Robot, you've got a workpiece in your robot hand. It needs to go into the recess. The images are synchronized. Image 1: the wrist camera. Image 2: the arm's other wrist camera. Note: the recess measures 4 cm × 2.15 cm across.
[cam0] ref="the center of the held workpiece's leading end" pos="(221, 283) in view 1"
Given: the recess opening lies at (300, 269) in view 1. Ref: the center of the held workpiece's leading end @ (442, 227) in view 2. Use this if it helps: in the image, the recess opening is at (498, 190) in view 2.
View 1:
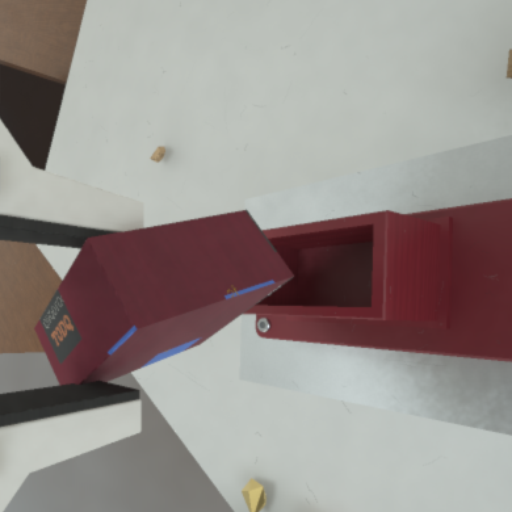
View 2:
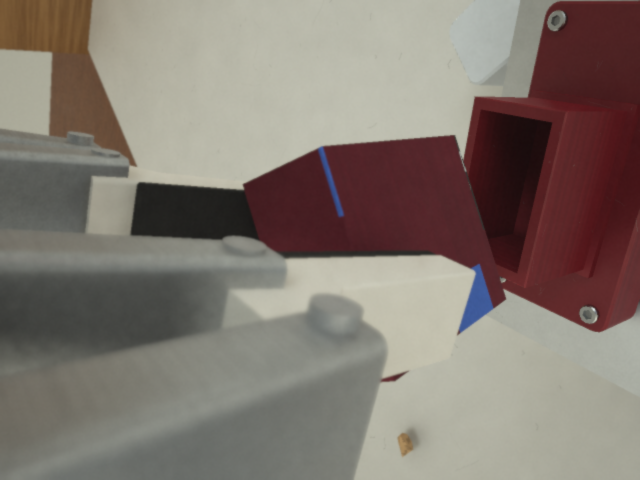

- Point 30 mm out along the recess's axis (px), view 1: (230, 261)
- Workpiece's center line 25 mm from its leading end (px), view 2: (385, 248)
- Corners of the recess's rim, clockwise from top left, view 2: (480, 109), (552, 122), (517, 273), (455, 246)
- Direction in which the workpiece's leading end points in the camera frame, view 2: [0.63, -0.19, 0.76]
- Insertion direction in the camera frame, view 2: [0.81, -0.14, 0.57]
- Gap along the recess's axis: 27 mm
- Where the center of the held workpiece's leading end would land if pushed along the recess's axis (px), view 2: (511, 214)
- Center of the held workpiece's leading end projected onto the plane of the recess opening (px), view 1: (284, 288)

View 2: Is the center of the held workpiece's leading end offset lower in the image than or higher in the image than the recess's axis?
Lower

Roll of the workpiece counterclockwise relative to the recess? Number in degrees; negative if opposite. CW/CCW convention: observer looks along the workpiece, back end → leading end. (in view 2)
30

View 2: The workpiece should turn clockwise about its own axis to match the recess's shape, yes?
Yes

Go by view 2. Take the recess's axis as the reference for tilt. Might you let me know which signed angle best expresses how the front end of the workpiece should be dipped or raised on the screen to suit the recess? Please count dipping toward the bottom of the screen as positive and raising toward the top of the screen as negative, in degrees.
+4°

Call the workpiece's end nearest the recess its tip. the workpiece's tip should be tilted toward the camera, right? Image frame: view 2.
yes

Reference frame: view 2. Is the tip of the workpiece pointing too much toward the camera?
No

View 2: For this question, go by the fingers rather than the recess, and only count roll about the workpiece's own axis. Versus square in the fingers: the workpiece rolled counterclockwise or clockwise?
Counterclockwise

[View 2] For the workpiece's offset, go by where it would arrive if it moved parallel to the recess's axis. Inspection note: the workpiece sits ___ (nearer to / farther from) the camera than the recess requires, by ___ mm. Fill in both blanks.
Nearer to, 3 mm

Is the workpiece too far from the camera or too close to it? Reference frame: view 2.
Too close to the camera, by 3 mm.
